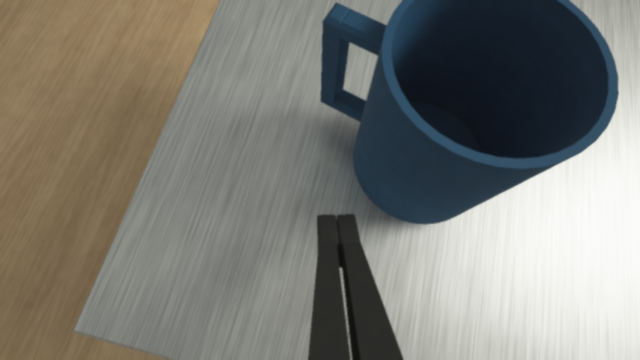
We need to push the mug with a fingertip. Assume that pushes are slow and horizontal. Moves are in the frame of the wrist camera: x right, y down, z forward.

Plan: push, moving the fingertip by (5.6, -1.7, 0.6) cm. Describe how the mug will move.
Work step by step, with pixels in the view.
The push goes from (335, 226) to (450, 188).
In the view, it goes mostly right.
The center of mass is at (431, 124). Projected to the push's height, it's at (434, 121).
The push's line passes below the center of mass.
Pushing right, below the center of mass, turns it counterclockwise.
Answer: It slides, and turns counterclockwise by about 25° (seen from above).
